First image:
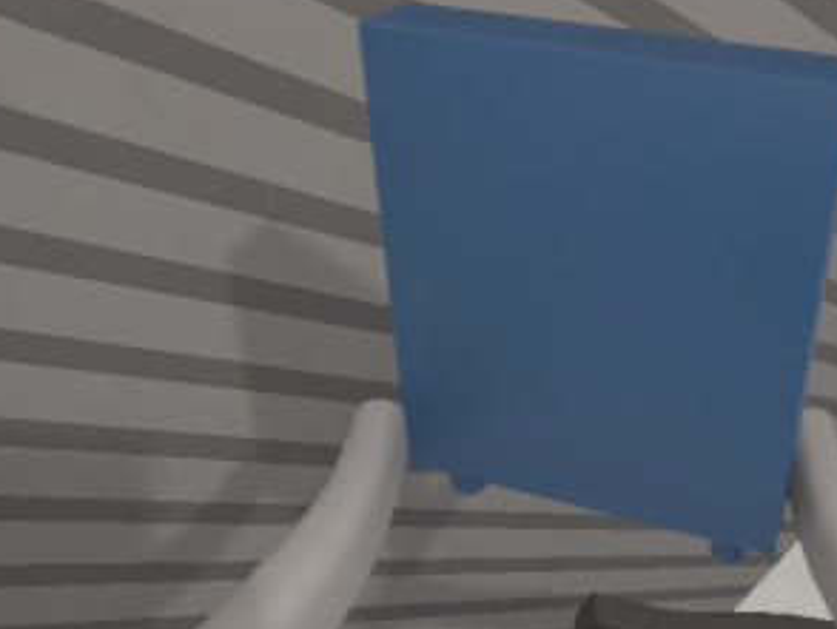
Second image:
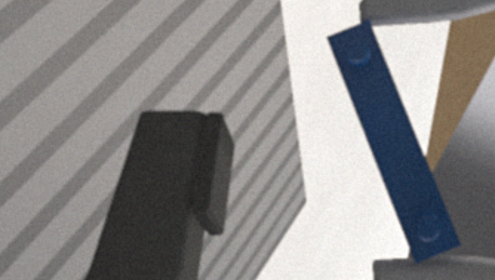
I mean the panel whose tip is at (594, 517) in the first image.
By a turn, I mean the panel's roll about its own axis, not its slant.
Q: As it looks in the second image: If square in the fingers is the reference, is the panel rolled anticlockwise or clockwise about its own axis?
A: anticlockwise
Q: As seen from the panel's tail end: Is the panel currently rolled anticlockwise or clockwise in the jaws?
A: clockwise
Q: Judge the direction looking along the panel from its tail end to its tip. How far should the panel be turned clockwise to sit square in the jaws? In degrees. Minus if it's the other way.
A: -19
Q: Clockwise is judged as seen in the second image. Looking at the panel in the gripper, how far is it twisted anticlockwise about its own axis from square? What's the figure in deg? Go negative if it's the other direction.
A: 19
